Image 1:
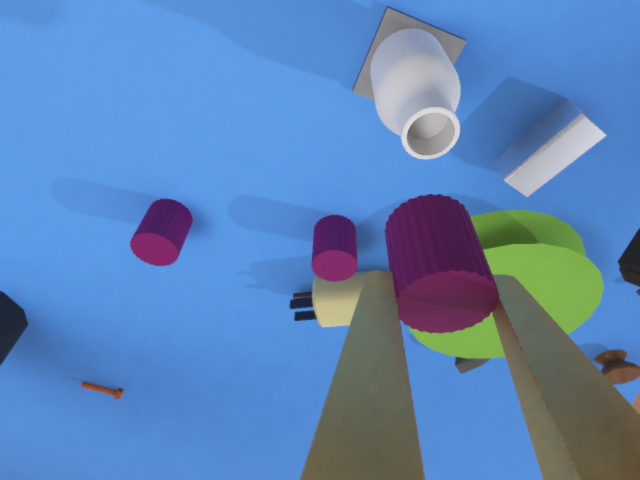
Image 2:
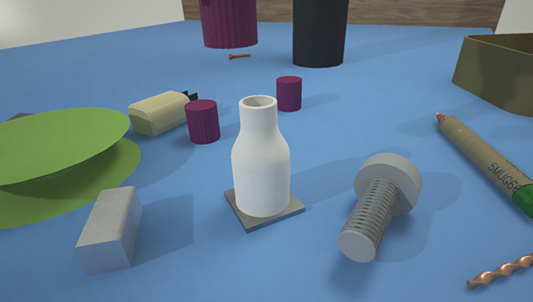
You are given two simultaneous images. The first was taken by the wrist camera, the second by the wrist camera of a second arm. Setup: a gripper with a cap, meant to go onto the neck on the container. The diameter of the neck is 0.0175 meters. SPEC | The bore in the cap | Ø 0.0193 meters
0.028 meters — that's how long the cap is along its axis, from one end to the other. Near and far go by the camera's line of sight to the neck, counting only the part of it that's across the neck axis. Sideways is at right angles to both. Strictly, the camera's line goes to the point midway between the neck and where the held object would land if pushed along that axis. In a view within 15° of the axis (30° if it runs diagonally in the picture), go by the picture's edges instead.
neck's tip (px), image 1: [430, 134]
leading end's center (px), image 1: [426, 227]
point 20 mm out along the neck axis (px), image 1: [443, 171]
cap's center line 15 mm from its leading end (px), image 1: [435, 265]
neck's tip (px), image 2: [257, 101]
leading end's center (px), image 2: [231, 43]
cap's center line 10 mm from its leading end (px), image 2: [229, 19]
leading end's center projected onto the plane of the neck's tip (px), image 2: [235, 92]
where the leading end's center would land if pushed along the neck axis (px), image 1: [415, 182]

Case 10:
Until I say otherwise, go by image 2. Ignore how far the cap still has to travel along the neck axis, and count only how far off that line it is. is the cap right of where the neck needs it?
no

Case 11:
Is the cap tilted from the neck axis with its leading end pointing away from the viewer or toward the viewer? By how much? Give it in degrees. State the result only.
0 degrees

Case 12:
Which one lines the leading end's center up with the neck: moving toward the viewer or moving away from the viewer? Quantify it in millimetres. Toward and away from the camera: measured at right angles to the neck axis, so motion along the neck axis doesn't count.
14.4 mm toward

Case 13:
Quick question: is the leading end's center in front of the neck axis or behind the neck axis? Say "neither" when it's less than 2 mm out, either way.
behind
